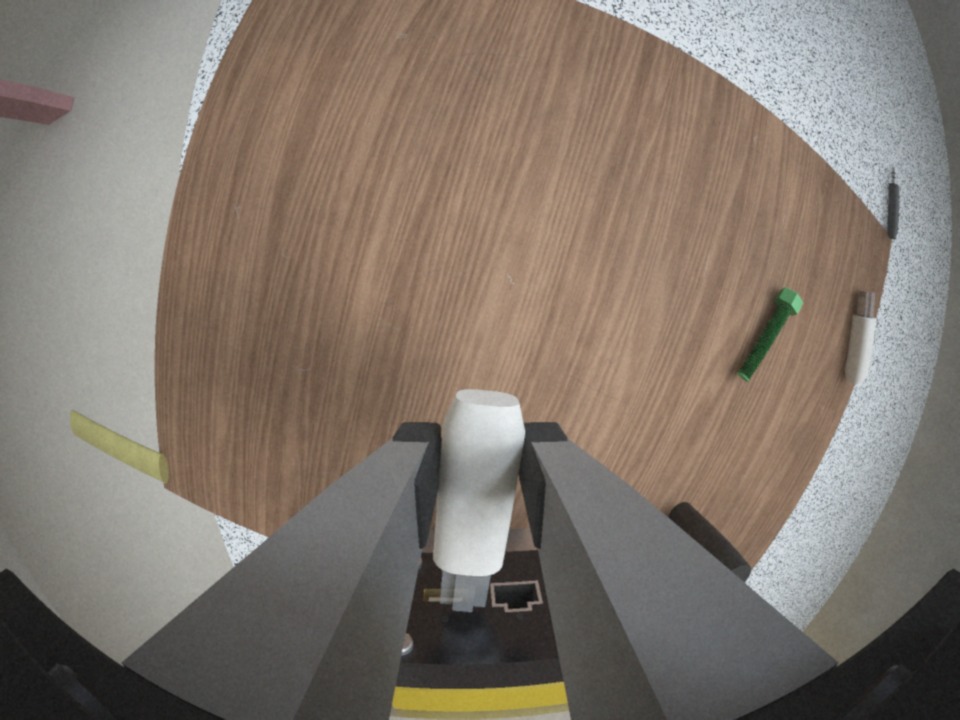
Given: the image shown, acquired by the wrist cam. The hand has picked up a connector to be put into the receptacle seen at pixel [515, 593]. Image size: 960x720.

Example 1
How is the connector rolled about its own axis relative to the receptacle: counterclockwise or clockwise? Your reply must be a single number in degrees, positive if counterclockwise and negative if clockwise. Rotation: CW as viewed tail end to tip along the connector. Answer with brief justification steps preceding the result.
Across its tip, its midline runs from (441, 595) to (484, 598)
Matched to the receptacle, that would run from (440, 595) to (484, 598)
So it's rolled about 2° clockwise
Answer: -2
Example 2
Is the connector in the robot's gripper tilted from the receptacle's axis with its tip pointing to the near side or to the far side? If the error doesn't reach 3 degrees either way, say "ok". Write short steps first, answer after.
Tip at (462, 597)
50 mm back along its center line: (484, 426)
If it were straight, that would be at (458, 434)
The difference has a component of 10.9 px to the far side
At about 2.21 px/mm, that's 10.9 / 2.21 = 4.9 mm
Its tail end leans asin(4.9 / 50) = 6° that way, so its tip points to the near side
Answer: Near side
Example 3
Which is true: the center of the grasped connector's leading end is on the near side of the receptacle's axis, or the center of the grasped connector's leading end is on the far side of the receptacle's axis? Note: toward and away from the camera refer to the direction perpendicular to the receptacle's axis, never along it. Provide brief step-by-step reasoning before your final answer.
Tip at (462, 597), receptacle at (515, 593)
Gap along the axis ≈ 5.7 mm
Pushed straight in, it lands at (463, 609)
Its miss has a component of 17.2 px to the near side
Scale that way ≈ 2.64 px/mm
Offset = 17.2 / 2.64 = 6.5 mm
Answer: Near side
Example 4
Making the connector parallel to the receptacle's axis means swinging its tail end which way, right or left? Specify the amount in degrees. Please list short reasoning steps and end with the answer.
Tip at (462, 597)
50 mm back along its center line: (484, 426)
If it were straight, that would be at (458, 434)
The difference has a component of 24.2 px right
At about 4.96 px/mm, that's 24.2 / 4.96 = 4.9 mm
Its tail end leans asin(4.9 / 50) = 6° that way, so its tip points left
Answer: Left, 6 degrees
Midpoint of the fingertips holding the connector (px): (479, 449)
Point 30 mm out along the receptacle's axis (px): (523, 517)
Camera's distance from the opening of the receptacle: 11.5 cm
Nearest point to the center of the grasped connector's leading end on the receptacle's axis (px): (517, 581)
